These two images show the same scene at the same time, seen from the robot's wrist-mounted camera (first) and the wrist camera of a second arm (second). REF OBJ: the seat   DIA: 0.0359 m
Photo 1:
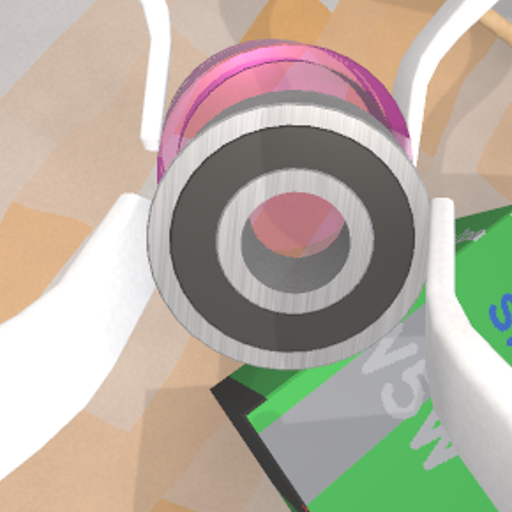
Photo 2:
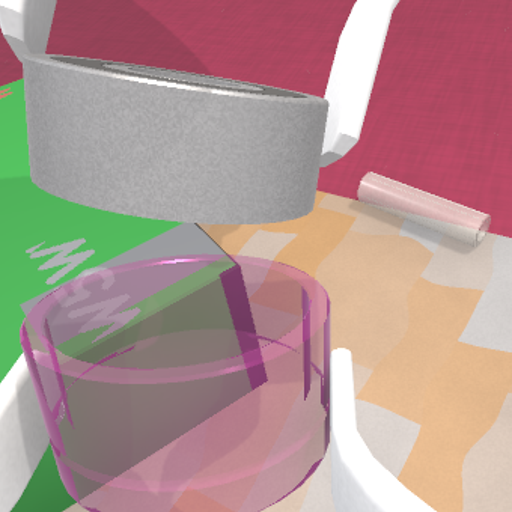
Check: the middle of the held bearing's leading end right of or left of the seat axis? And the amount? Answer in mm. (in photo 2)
right, 1.9 mm
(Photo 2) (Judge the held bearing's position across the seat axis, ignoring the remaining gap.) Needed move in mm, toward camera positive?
2.6 mm
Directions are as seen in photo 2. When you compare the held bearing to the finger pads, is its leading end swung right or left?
right
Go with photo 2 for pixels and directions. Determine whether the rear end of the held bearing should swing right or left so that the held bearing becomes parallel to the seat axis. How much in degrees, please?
left, 9.6°
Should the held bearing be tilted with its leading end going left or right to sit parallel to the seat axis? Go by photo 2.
right
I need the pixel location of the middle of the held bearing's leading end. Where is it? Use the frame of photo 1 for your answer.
[298, 213]
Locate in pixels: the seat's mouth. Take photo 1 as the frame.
[293, 171]
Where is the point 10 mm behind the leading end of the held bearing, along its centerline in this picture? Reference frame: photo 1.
[296, 235]
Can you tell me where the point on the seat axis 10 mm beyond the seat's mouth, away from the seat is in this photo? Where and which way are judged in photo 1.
[303, 185]
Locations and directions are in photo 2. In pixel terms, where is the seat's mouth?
[181, 302]
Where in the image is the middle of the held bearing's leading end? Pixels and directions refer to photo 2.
[180, 186]
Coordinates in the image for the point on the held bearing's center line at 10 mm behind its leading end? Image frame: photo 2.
[184, 104]
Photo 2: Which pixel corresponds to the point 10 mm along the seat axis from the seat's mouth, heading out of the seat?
[171, 232]
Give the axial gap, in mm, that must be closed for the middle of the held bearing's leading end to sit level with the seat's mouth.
15.3 mm
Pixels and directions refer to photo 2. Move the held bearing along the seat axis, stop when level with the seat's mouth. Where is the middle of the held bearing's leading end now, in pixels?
[194, 294]
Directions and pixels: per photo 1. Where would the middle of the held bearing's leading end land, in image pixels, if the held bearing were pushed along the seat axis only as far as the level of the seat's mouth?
[283, 188]
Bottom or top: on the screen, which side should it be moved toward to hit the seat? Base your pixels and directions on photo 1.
top
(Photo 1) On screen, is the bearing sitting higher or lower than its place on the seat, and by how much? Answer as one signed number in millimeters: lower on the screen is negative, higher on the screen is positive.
-2.7 mm
